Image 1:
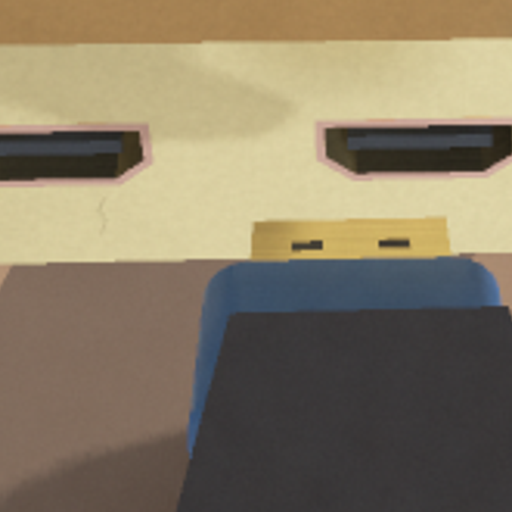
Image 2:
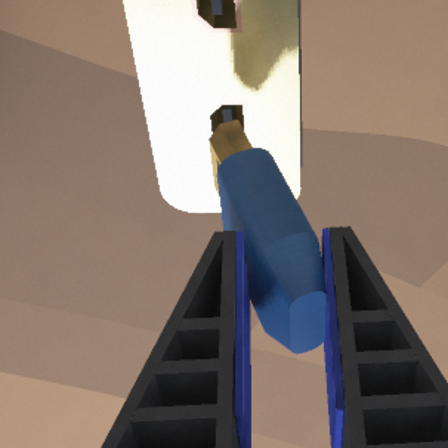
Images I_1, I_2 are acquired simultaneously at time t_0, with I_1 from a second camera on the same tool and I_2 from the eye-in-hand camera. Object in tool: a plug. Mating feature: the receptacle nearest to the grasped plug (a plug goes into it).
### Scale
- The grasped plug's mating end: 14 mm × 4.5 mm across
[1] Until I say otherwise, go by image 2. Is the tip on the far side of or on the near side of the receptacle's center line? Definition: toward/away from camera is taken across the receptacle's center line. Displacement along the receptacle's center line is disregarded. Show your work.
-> Image 2: tip at (225, 158), receptacle at (229, 139)
Image 1: tip at (350, 245), receptacle at (420, 149)
Let g be the gap along the axis, d the offset away from image 2's camera, and s the offset to the right in image 2
s ≈ -0.3 mm
In image 2 it looks 2.8 mm out along the axis: 0.69 g + 0.73 d = 2.8
In image 1 it looks -5.6 mm across the axis (right is positive): 0.98 d + 0.18 s = -5.6
Solving: g = 10.0 mm, d = -5.7 mm
So: Near side
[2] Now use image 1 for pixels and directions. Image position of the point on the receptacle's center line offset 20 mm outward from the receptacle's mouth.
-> (434, 354)
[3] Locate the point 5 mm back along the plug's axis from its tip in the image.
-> (351, 278)
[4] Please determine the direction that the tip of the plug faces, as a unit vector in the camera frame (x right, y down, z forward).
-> [-0.08, -0.49, 0.87]
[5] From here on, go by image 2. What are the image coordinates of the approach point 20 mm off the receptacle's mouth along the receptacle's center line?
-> (223, 236)
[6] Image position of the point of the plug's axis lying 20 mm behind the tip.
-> (275, 257)
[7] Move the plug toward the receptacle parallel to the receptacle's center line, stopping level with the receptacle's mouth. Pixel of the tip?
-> (228, 112)
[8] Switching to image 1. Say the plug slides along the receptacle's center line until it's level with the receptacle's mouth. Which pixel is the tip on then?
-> (347, 147)
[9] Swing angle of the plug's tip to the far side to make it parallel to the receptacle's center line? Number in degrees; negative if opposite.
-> -21
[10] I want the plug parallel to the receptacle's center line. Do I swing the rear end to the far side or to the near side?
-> Far side
